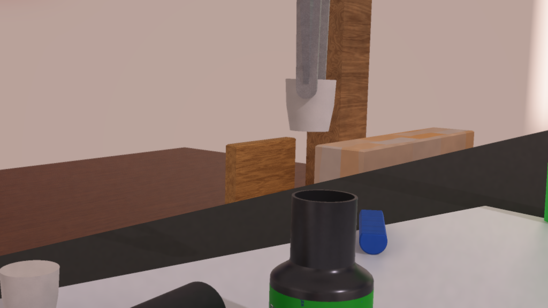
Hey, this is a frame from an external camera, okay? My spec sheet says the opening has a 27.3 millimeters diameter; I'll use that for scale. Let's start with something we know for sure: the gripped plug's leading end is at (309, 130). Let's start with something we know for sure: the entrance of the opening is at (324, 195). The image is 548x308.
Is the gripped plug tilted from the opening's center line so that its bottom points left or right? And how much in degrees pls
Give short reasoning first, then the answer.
Bottom at (309, 130)
10 mm back along its center line: (309, 112)
If it were straight, that would be at (309, 112)
The difference has a component of 0.0 px right
At about 1.77 px/mm, that's 0.0 / 1.77 = 0.0 mm
Its back end leans asin(0.0 / 10) = 0° that way
=> 0°
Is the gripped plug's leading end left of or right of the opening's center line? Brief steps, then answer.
Bottom at (309, 130), opening at (324, 195)
Gap along the axis ≈ 21.1 mm
Pushed straight in, it lands at (308, 167)
Its miss has a component of 17.3 px left
Scale that way ≈ 1.96 px/mm
Offset = 17.3 / 1.96 = 8.8 mm
=> Left
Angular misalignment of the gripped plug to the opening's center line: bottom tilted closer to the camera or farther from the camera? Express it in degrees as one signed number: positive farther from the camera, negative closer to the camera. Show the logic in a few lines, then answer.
If it were straight, the gripped plug would be seen about 84° from end-on
It's seen about 87° from end-on
Its back end leans 87 - 84 = 3° farther from the camera, so its bottom points closer to the camera
=> -3
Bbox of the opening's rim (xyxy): [294, 190, 354, 202]
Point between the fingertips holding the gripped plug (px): (310, 96)
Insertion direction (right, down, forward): [-0.03, 0.99, 0.13]
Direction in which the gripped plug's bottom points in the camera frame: [-0.03, 1.00, 0.09]
